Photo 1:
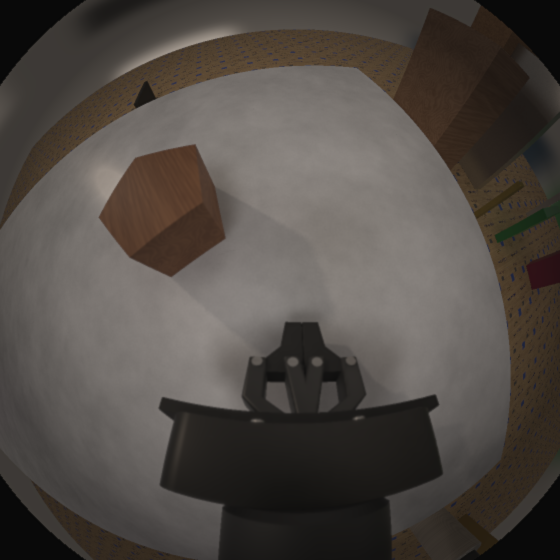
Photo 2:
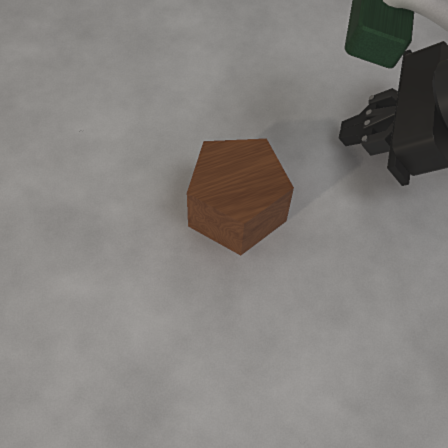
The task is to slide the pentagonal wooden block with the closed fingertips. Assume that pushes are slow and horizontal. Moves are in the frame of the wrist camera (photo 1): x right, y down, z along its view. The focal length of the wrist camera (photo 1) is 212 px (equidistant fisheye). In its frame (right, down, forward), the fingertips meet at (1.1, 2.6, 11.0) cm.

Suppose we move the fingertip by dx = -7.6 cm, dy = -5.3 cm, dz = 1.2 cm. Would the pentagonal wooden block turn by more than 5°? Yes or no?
Yes

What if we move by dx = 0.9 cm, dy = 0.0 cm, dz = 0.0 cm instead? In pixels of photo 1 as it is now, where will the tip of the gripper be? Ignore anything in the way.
(316, 328)

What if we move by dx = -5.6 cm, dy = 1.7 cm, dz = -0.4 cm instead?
(198, 356)
